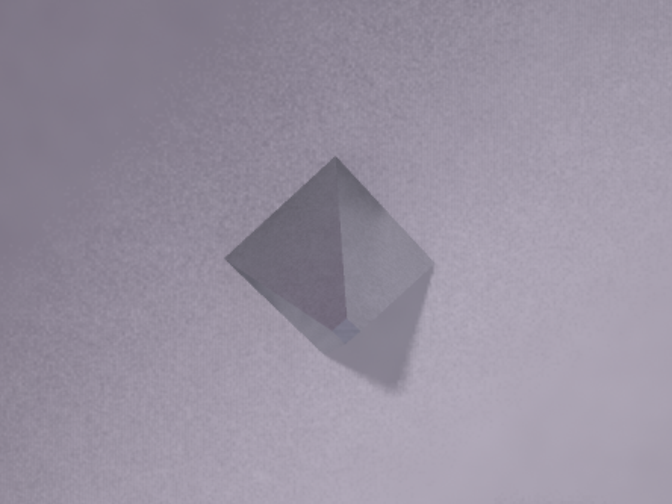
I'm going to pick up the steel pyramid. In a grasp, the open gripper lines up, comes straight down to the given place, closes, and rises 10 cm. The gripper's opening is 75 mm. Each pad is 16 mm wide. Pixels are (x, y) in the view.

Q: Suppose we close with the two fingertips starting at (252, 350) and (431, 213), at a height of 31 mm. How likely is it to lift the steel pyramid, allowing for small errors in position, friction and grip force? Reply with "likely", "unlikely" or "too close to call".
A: too close to call
